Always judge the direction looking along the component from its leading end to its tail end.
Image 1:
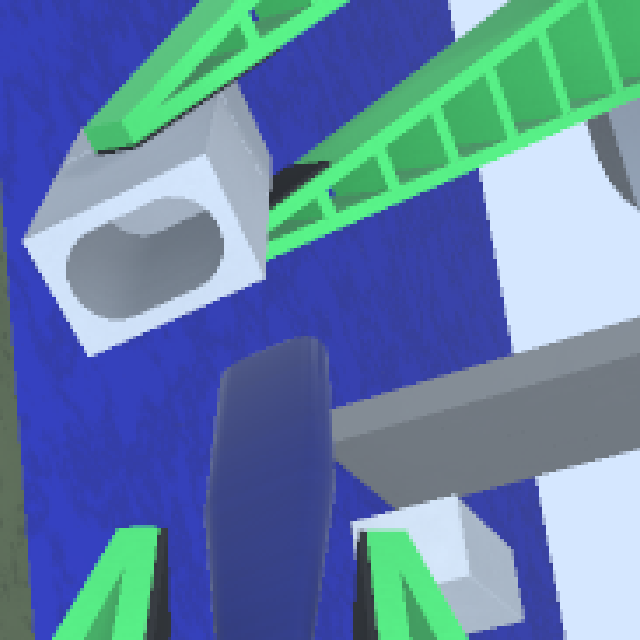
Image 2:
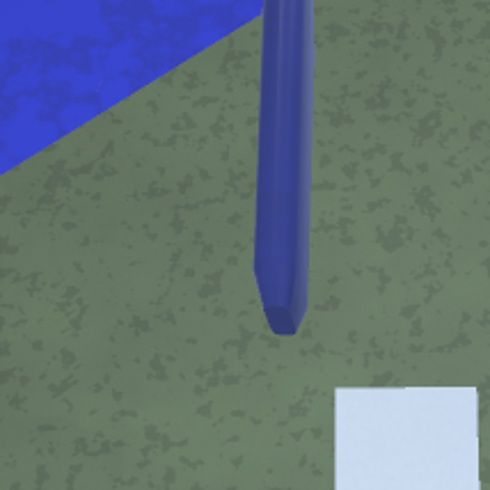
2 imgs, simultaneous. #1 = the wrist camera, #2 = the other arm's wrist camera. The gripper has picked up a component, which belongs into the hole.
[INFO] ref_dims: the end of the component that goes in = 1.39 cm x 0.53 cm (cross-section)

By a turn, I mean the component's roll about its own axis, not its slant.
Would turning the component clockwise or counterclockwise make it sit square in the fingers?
Counterclockwise
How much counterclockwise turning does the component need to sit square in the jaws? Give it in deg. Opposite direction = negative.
24
